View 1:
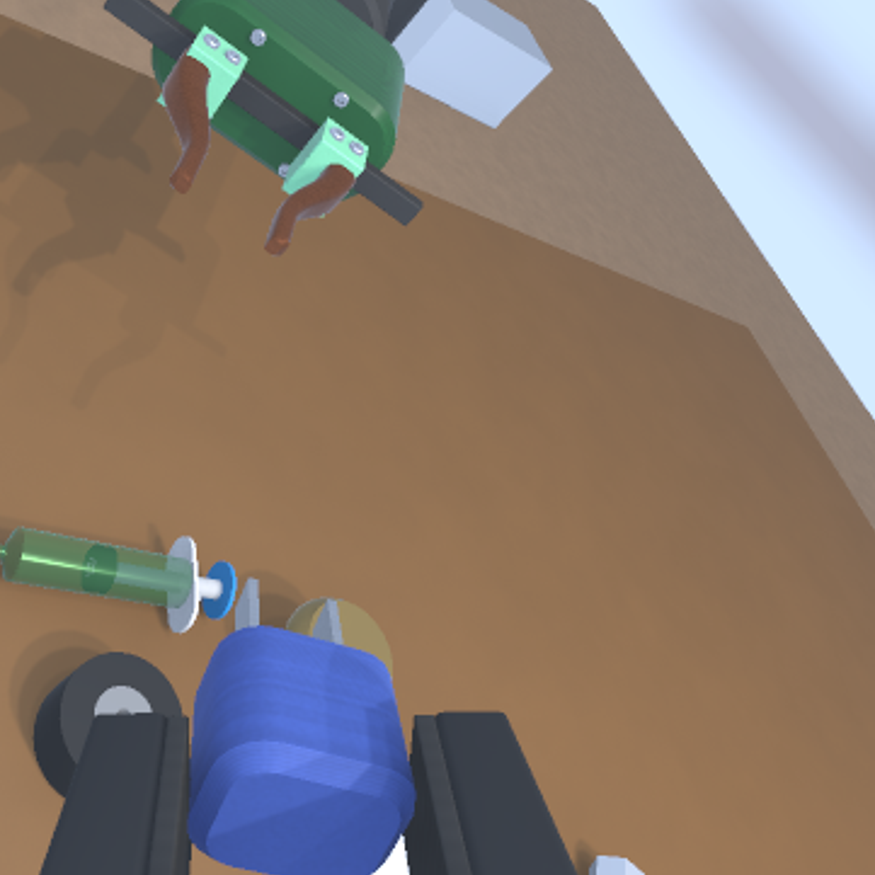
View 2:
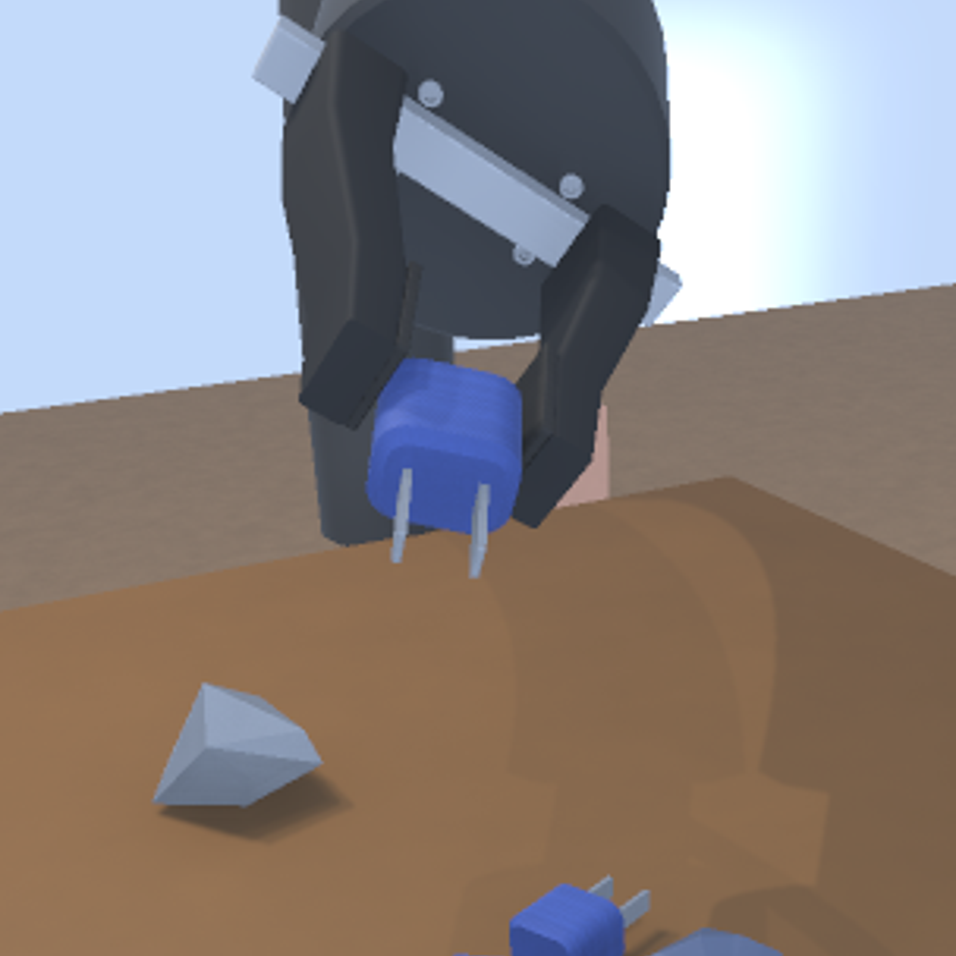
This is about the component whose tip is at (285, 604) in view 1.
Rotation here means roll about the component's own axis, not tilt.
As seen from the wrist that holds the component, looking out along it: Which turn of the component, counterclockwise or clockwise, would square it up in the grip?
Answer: counterclockwise
